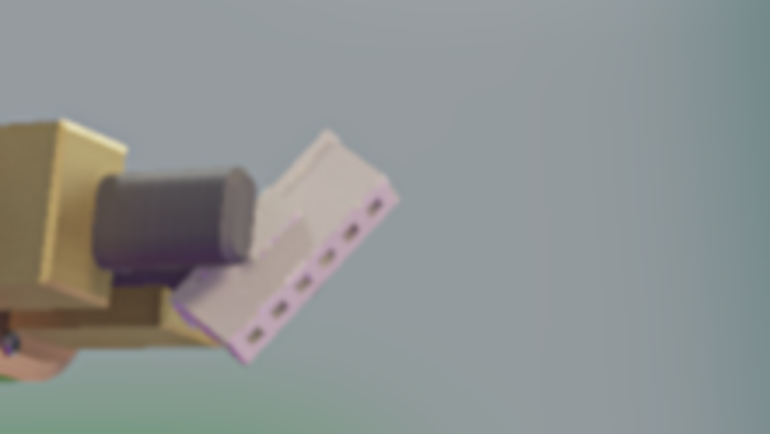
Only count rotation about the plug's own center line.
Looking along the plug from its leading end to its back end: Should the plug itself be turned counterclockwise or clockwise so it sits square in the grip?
Counterclockwise
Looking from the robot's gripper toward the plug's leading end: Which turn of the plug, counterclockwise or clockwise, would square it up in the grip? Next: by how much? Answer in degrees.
Clockwise, 18.8 deg
